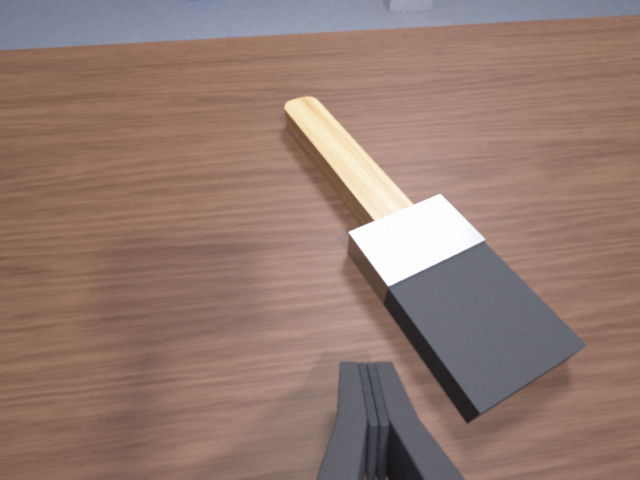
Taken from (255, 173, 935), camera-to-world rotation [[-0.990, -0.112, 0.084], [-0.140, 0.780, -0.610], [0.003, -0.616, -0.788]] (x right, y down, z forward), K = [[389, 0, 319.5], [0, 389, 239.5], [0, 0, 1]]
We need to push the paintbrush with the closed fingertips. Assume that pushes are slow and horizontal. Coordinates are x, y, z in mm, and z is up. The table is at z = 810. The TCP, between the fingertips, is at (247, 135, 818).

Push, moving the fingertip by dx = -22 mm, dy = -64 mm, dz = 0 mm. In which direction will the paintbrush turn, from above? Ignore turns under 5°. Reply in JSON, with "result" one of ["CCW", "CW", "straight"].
{"result": "CCW"}
